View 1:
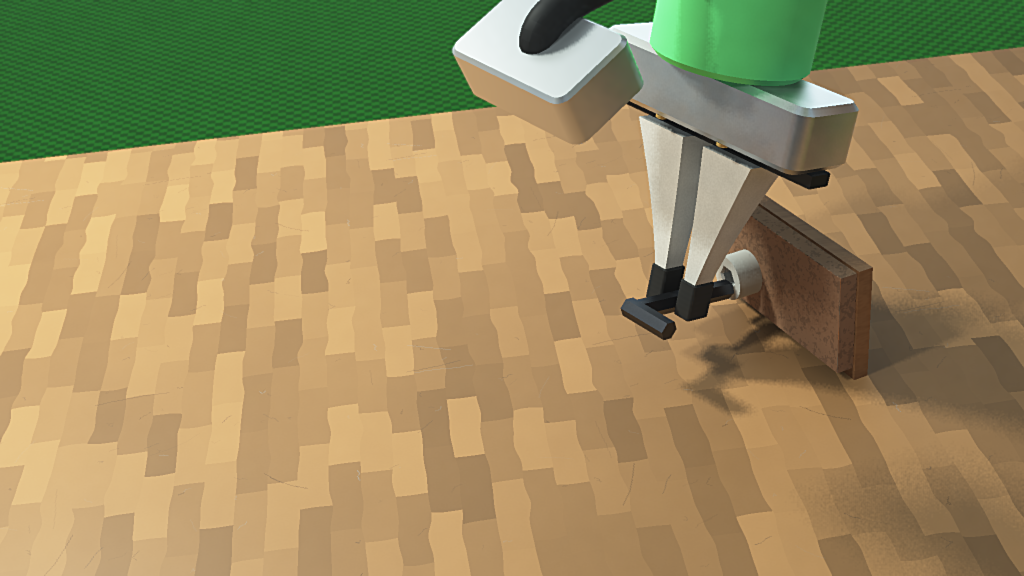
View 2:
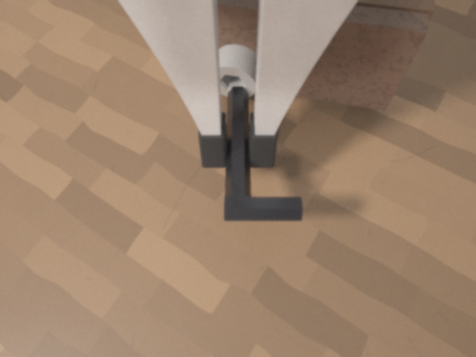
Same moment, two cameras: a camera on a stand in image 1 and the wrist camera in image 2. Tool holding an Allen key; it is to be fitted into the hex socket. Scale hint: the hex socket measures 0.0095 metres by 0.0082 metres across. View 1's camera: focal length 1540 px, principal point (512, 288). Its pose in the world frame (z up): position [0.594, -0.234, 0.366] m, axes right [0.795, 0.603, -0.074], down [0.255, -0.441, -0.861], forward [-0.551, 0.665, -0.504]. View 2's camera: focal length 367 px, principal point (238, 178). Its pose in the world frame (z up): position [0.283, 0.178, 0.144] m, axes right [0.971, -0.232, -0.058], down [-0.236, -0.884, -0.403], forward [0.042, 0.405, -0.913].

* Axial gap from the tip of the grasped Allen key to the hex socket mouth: 1.4 mm
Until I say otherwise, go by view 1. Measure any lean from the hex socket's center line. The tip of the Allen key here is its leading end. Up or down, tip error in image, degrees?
Down 3.3°
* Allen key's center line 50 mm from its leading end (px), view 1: (647, 307)
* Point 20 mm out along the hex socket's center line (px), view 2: (220, 124)
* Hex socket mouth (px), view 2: (232, 83)
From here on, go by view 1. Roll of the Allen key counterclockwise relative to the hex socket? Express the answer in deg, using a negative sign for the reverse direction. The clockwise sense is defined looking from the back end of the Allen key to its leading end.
-1.7
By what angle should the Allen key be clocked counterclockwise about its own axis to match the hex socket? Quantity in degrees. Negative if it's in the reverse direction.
1.7
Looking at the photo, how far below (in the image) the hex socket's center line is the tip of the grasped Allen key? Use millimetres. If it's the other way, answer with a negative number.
4.4
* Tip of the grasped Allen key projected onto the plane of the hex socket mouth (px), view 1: (730, 287)
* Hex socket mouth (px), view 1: (727, 278)
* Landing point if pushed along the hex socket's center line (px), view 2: (238, 90)
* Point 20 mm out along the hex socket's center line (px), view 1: (688, 291)
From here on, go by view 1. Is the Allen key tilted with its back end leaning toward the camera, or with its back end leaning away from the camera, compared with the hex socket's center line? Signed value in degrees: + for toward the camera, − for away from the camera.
19.7
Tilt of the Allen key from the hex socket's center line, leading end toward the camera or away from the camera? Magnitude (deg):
Away, 19.7°
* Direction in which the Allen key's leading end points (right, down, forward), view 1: [0.76, -0.16, 0.63]
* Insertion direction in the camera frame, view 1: [0.90, -0.28, 0.34]
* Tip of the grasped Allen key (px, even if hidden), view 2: (238, 92)
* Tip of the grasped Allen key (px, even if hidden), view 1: (727, 288)
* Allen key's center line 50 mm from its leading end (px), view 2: (238, 190)
